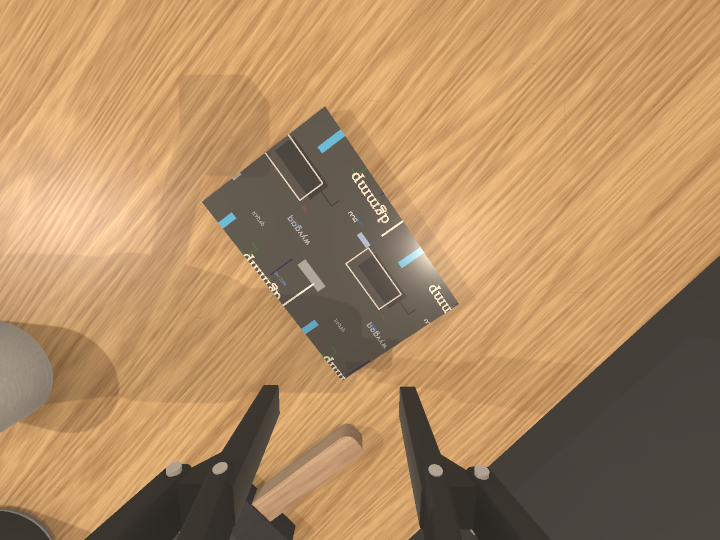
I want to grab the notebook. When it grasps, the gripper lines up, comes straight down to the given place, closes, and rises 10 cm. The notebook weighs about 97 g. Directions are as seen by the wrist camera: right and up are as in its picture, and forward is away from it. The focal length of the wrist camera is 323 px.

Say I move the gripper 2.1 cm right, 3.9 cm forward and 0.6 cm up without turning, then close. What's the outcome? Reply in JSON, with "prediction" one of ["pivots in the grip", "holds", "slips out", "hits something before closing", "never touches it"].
{"prediction": "hits something before closing"}

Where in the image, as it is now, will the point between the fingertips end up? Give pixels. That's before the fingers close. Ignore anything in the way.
(376, 365)

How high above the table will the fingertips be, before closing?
0.5 cm
